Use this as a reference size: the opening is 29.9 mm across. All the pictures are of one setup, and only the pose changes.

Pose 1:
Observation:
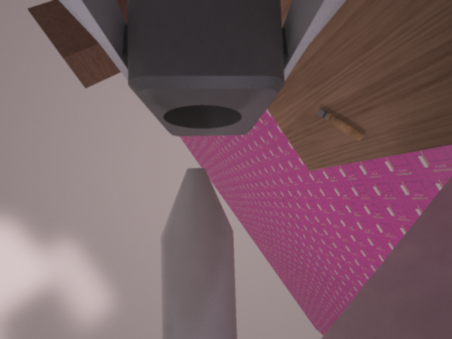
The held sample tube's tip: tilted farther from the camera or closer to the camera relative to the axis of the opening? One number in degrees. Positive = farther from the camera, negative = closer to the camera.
0

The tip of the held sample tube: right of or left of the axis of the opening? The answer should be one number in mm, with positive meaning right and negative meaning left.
-3.4

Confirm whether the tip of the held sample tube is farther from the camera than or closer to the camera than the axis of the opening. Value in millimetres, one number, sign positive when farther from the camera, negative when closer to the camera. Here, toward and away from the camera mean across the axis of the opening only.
5.4

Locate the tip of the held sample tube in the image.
(196, 168)

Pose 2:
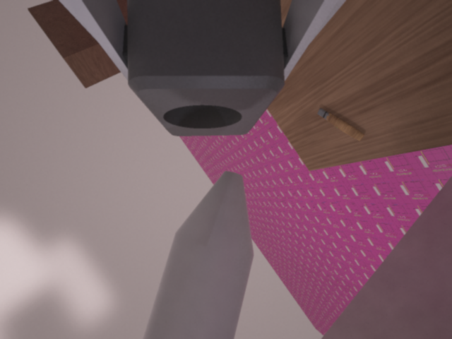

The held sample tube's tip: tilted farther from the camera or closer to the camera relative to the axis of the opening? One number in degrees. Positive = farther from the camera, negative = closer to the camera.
7

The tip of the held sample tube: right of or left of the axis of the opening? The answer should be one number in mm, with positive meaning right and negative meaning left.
10.8

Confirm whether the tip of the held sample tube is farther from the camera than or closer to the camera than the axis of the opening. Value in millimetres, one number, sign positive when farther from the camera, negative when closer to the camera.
-1.1

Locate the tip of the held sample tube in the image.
(233, 174)

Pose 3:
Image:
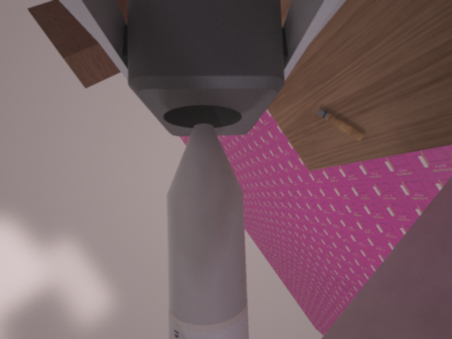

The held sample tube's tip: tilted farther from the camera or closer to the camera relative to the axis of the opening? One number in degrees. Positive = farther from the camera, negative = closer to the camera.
0

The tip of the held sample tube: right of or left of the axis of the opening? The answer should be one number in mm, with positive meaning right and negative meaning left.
0.0

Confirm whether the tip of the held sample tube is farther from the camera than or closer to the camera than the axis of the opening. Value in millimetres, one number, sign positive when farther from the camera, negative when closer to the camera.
0.0

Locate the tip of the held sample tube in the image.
(203, 126)

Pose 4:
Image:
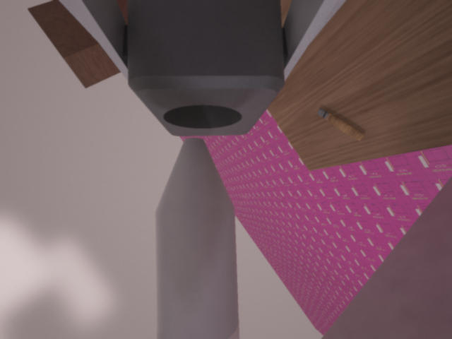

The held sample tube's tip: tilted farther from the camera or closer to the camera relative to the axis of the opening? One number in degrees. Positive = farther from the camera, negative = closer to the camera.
0

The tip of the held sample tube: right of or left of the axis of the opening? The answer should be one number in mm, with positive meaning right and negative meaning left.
-3.7

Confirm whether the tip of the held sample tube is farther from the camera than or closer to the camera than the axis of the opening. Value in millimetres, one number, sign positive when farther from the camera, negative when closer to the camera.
-1.9

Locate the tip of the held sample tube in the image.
(194, 139)

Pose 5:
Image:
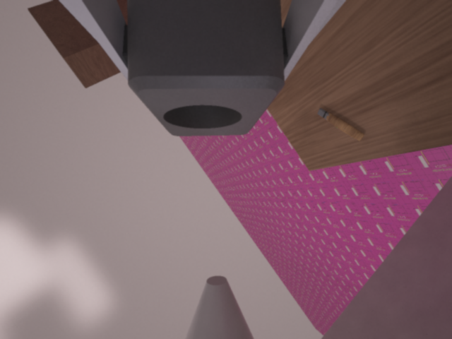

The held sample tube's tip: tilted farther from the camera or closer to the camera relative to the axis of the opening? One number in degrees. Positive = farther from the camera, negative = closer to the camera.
0

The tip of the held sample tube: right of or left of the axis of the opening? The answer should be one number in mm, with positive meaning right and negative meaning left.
3.1

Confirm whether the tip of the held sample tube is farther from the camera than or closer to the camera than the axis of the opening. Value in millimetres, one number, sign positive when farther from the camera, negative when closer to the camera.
-4.7

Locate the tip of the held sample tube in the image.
(216, 280)

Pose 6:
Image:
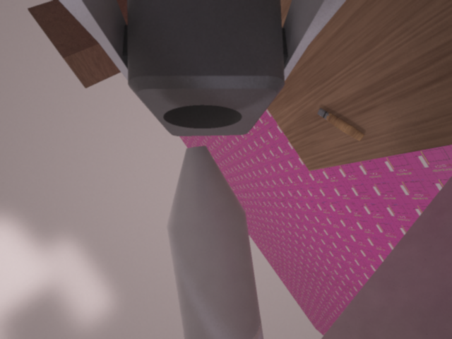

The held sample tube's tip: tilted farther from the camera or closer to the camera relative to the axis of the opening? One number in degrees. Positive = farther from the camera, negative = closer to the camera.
-5

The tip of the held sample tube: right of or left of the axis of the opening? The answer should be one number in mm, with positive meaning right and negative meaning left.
-3.0

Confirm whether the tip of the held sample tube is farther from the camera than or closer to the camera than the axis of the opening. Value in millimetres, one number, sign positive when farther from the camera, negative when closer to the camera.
-5.0

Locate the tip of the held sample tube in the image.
(196, 147)

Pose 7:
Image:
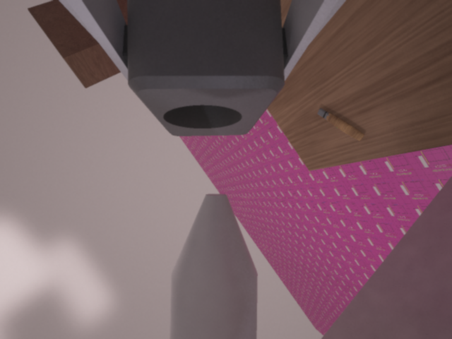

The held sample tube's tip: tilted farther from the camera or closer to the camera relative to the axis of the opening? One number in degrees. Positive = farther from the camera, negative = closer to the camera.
-2

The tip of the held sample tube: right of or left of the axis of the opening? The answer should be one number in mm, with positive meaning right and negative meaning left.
3.8

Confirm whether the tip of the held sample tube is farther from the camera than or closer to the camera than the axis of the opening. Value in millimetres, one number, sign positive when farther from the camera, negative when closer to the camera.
-8.7

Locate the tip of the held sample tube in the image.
(216, 194)

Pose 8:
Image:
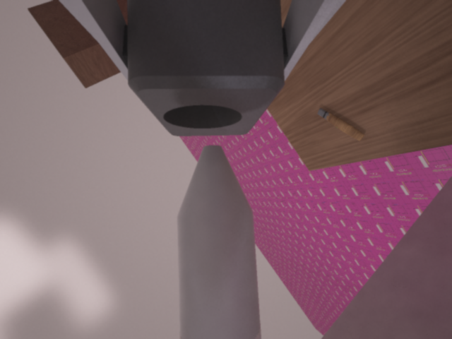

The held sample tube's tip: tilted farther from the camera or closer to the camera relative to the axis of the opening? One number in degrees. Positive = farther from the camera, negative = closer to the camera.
3

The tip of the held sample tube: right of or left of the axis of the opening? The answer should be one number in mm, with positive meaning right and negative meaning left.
3.2

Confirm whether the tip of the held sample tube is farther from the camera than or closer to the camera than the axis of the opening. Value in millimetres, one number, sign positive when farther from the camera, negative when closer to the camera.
1.7

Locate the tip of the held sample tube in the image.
(212, 147)
